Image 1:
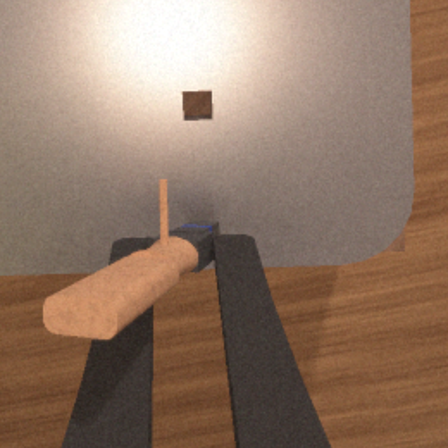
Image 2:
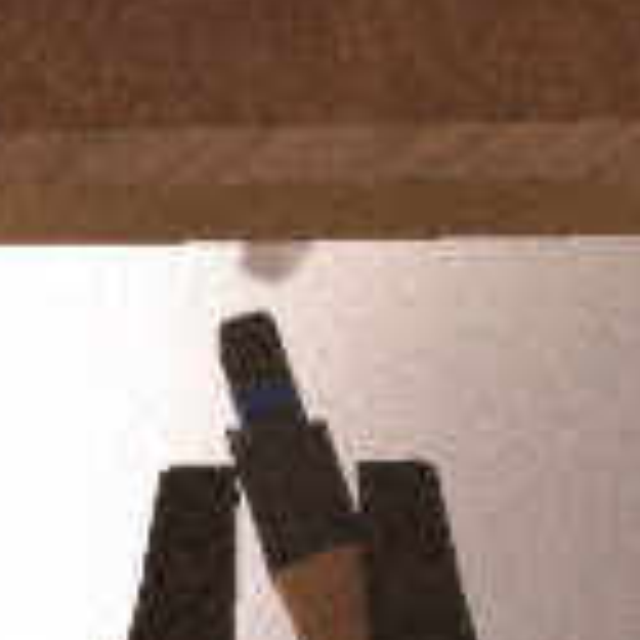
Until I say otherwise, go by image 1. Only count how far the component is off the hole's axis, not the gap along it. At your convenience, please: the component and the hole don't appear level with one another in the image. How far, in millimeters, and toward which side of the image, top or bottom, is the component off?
Toward the bottom, 25 mm
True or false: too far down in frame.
True
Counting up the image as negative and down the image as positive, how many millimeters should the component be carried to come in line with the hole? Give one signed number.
-25 mm
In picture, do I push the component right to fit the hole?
No
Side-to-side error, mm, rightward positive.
2 mm
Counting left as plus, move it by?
2 mm
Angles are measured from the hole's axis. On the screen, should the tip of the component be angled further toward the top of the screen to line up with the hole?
Yes
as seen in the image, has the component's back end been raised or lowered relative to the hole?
it's been raised.
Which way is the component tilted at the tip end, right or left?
Right
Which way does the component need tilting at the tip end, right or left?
Left
